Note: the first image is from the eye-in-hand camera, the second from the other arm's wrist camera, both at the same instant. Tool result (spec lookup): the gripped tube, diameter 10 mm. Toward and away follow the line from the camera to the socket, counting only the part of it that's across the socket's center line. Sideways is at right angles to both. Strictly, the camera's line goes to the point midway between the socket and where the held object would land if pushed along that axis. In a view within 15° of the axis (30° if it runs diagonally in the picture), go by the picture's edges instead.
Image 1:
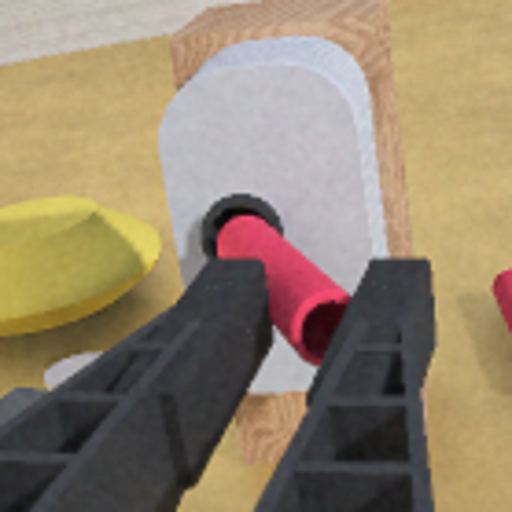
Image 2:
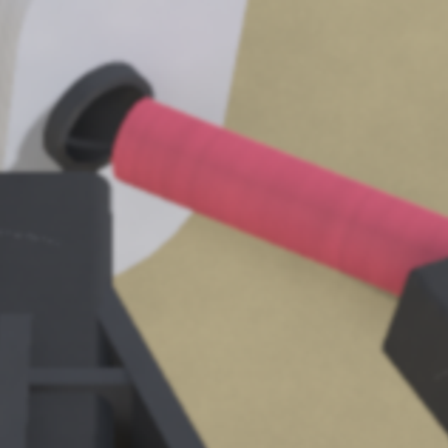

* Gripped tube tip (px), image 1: (246, 245)
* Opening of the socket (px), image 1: (240, 238)
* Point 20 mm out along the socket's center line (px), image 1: (219, 282)
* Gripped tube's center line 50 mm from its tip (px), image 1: (317, 317)
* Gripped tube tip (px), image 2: (134, 140)
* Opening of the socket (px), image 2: (105, 126)
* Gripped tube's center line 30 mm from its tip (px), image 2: (369, 235)
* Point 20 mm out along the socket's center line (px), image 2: (216, 232)
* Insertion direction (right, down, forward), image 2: [-0.62, -0.62, 0.49]
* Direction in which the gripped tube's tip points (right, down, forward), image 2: [-0.86, -0.37, 0.35]
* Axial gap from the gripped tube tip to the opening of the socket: 3.4 mm
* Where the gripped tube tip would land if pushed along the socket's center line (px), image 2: (116, 122)
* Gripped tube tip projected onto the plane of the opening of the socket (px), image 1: (249, 238)

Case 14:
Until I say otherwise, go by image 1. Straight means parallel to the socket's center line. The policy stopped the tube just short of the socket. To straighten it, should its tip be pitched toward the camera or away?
Its tip should be pitched toward the camera.

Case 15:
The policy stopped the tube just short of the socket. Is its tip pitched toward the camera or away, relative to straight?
Its tip is pitched away from the camera.

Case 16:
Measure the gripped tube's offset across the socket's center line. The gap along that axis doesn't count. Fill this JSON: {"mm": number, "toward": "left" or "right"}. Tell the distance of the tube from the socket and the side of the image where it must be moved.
{"mm": 1.4, "toward": "left"}

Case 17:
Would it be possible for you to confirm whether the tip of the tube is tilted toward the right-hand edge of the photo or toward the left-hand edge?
It is tilted toward the left-hand edge.

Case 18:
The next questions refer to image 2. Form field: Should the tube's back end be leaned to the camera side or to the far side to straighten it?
The back end should be leaned 8° to the camera side.

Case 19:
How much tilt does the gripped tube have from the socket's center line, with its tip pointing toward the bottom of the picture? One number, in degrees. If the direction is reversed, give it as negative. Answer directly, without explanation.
20

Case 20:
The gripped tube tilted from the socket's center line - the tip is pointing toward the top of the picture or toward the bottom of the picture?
Down
